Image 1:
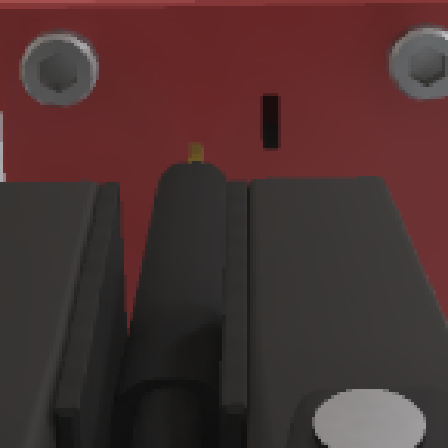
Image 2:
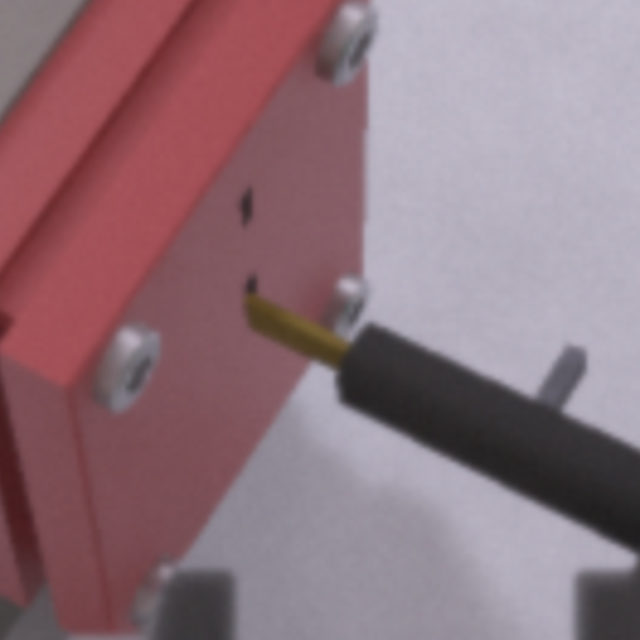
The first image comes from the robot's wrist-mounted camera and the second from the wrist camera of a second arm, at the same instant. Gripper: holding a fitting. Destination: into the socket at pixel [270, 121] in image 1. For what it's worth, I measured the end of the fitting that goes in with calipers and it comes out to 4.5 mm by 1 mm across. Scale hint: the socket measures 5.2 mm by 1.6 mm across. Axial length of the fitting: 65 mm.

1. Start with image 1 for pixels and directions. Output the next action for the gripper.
Tilt the fitting's tail end 4° away from the camera, pivoting on its leading end. Shift the fitting 6 mm right and 3 mm toward the camera. Then push it straight in.

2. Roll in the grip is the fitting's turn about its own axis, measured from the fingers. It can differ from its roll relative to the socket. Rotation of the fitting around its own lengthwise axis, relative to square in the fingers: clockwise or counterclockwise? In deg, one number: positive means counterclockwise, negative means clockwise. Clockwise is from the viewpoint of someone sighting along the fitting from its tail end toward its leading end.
0
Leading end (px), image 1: (197, 168)
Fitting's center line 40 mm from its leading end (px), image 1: (176, 390)
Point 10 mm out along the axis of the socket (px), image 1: (272, 166)
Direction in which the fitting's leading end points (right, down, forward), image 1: [-0.03, -0.13, 0.99]
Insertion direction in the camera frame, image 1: [-0.03, -0.20, 0.98]
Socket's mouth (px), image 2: (246, 207)
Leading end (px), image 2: (248, 310)
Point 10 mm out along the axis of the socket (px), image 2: (359, 266)
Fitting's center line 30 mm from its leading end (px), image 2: (595, 480)
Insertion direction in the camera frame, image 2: [-0.87, -0.47, 0.17]
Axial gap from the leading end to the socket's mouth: 4 mm
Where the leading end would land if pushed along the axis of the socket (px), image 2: (204, 286)
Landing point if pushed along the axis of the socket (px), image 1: (198, 150)

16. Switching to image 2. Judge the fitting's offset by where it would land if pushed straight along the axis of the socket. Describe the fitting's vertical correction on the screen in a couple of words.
Move it up

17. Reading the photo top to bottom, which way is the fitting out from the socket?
Toward the bottom
